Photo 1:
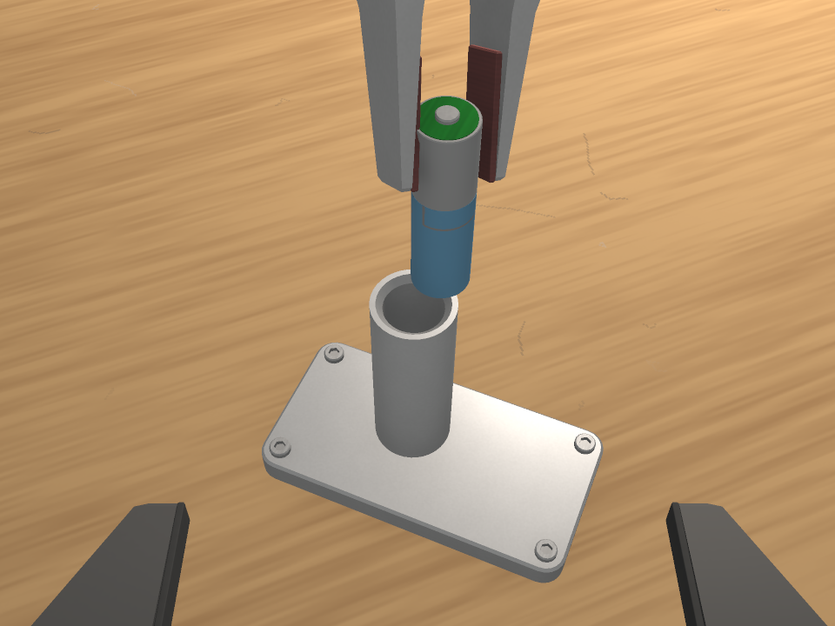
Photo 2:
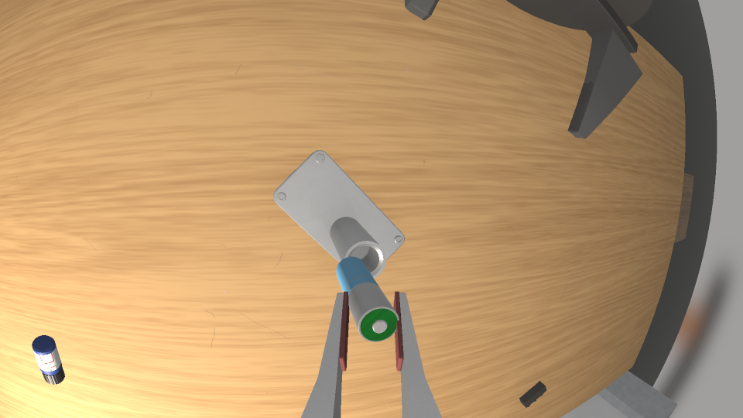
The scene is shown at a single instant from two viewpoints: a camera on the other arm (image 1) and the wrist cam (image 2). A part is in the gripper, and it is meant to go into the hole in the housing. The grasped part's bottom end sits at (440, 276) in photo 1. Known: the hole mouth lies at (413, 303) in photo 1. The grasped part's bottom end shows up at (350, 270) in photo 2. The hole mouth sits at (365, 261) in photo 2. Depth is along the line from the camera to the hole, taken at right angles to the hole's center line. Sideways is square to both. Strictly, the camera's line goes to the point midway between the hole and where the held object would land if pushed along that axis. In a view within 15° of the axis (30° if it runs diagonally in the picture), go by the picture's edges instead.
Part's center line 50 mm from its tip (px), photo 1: (447, 117)
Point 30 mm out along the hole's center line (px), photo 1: (414, 218)
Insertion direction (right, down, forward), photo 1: [-0.01, 0.60, 0.80]
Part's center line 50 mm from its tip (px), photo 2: (379, 325)
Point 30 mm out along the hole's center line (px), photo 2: (382, 286)
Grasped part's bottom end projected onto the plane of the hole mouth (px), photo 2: (349, 267)
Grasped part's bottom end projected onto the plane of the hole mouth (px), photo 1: (439, 285)
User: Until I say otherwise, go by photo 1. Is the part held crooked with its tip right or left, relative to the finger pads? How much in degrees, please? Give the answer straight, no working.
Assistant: Right, 14 degrees
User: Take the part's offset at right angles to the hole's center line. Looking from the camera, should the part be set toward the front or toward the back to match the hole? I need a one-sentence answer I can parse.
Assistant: It should be set toward the front.
